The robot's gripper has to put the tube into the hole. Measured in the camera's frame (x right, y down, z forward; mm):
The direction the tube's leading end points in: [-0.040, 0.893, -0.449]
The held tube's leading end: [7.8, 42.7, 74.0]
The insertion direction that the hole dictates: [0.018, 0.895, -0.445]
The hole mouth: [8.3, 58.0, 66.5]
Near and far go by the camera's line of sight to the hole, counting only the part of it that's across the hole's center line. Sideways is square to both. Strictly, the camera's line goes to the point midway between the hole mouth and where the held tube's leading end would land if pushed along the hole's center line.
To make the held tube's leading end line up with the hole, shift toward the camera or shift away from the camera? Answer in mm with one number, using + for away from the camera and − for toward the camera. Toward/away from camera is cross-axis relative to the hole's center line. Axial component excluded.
0.1
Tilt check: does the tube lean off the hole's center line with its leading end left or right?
Left
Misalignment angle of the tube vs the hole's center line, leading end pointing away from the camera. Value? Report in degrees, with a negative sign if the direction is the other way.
-0.5
